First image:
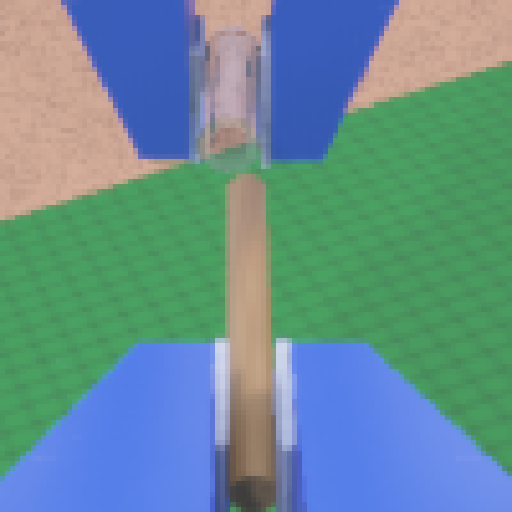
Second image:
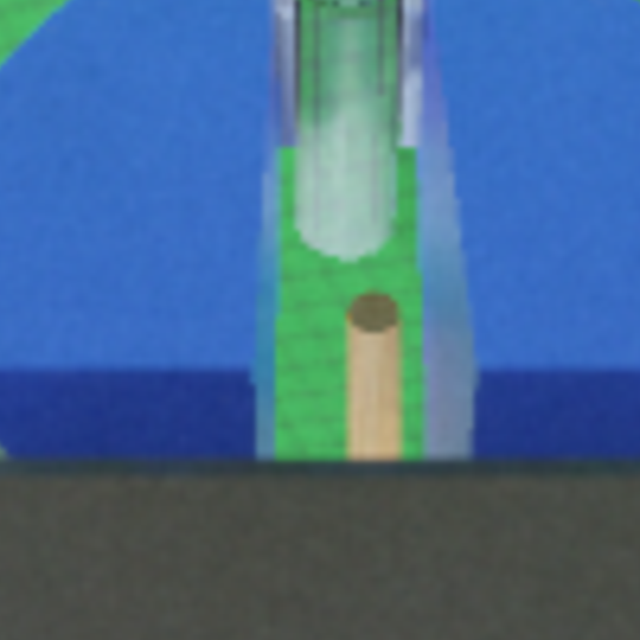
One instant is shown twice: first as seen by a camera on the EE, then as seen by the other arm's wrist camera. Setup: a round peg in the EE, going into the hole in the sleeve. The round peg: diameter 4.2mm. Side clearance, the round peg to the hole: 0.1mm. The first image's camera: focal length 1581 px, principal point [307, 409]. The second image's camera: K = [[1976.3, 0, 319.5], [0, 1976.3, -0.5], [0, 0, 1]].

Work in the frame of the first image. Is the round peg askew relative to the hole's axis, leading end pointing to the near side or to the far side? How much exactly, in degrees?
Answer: Near side, 1 degree
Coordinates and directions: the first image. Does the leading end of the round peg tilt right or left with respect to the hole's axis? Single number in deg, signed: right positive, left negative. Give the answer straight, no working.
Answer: -1
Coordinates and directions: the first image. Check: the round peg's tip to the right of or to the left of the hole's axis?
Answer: Right
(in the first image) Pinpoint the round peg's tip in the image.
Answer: [246, 190]
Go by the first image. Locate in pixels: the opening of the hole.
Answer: [228, 144]
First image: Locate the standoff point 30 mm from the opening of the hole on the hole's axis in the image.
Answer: [222, 287]
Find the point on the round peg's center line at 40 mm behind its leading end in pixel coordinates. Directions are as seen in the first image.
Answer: [252, 421]
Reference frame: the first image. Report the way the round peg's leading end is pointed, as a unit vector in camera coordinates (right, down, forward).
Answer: [-0.04, -0.62, 0.78]
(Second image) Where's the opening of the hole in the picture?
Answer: [346, 222]
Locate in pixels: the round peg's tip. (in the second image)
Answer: [373, 312]
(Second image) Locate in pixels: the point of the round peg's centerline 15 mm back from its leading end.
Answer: [374, 432]
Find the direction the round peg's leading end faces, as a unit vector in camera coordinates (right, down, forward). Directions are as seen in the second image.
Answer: [-0.02, -0.76, -0.65]
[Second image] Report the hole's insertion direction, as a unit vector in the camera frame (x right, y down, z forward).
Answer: [0.00, -0.78, -0.63]
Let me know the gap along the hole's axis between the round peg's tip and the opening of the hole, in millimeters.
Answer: 10 mm
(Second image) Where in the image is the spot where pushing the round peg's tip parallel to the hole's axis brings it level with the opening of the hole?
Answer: [376, 219]
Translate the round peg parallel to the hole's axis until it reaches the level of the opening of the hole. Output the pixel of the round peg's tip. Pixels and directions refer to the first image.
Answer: [248, 147]
